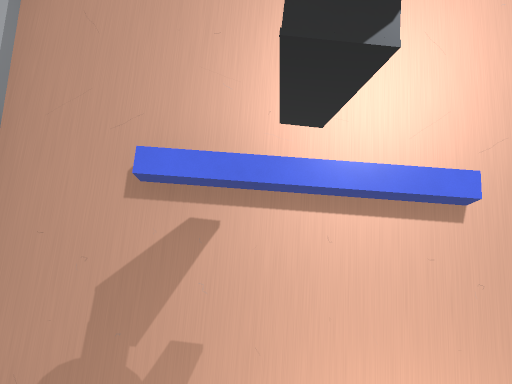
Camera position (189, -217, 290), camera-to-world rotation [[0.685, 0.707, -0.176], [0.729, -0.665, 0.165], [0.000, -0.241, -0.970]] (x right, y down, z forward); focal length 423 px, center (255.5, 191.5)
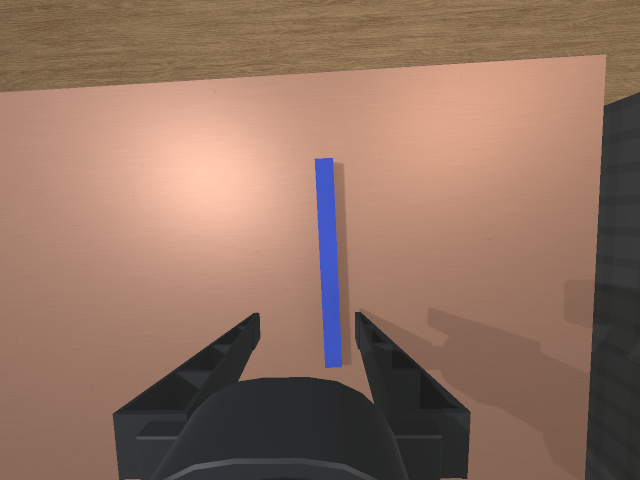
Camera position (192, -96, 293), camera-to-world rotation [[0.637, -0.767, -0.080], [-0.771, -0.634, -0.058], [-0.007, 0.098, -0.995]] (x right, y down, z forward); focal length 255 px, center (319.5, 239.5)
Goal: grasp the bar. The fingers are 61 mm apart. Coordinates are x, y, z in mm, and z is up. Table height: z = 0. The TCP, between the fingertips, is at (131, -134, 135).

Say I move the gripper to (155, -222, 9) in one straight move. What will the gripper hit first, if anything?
Nothing

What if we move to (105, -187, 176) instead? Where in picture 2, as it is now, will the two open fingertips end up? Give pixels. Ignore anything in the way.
(291, 464) and (412, 464)

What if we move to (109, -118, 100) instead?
(237, 315) and (315, 314)
